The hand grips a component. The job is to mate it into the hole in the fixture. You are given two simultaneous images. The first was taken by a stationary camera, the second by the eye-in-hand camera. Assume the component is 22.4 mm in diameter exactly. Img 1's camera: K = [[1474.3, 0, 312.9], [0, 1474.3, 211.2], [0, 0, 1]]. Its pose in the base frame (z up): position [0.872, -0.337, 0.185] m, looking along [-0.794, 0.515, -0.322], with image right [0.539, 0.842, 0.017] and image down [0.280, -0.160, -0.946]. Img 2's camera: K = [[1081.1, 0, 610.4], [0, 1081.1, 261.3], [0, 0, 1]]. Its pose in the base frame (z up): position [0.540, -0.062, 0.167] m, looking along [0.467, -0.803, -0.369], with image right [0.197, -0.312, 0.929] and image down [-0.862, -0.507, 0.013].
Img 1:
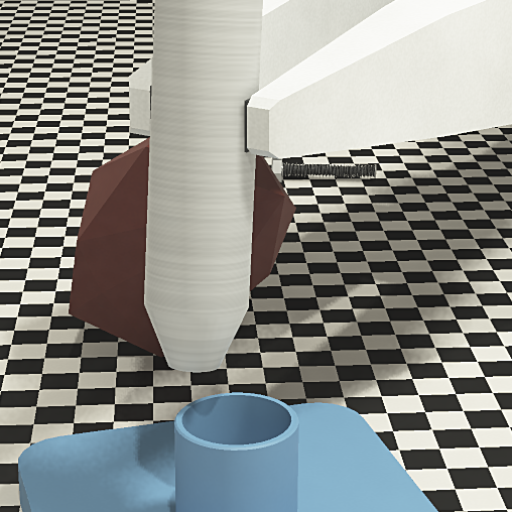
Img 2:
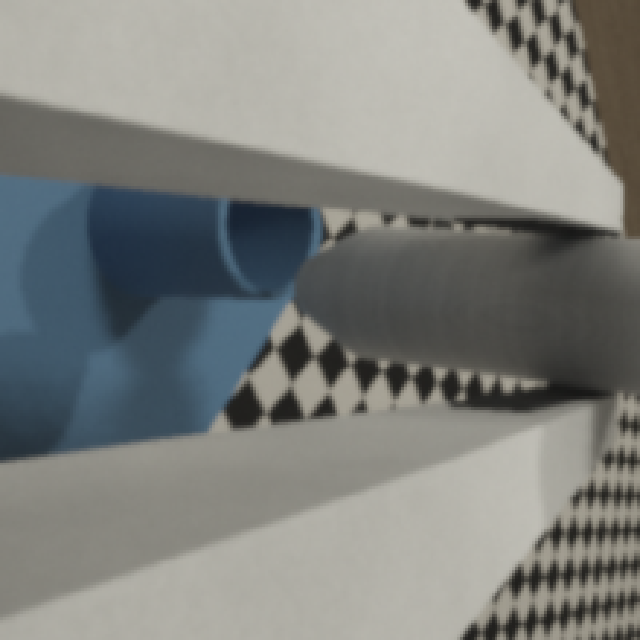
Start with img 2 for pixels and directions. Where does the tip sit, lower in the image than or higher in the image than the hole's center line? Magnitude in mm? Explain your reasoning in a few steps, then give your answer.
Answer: Tip at (317, 286), hole at (272, 224)
Gap along the axis ≈ 10.2 mm
Pushed straight in, it lands at (270, 285)
Its miss has a component of 60.9 px toward the bottom of the picture
Scale that way ≈ 5.63 px/mm
Offset = 60.9 / 5.63 = 10.8 mm
=> 10.8 mm lower
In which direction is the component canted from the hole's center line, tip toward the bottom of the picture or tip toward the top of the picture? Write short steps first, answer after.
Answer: Tip at (317, 286)
50 mm back along its center line: (556, 308)
If it were straight, that would be at (581, 293)
The difference has a component of 13.7 px toward the bottom of the picture
At about 6.51 px/mm, that's 13.7 / 6.51 = 2.1 mm
Its back end leans asin(2.1 / 50) = 2° that way, so its tip points toward the top of the picture
=> up
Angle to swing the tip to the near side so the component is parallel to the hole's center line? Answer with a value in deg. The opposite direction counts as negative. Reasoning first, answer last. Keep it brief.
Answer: Tip at (317, 286)
50 mm back along its center line: (556, 308)
If it were straight, that would be at (581, 293)
The difference has a component of 21.5 px to the near side
At about 2.64 px/mm, that's 21.5 / 2.64 = 8.1 mm
Its back end leans asin(8.1 / 50) = 9° that way, so its tip points to the far side
=> 9
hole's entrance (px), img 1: (236, 419)
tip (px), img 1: (194, 365)
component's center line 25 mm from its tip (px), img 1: (198, 251)
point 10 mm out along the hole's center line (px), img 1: (236, 376)
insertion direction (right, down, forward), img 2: [-0.93, -0.01, 0.37]
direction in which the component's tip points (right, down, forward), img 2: [-0.86, -0.05, 0.52]
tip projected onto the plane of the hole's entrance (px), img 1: (194, 407)
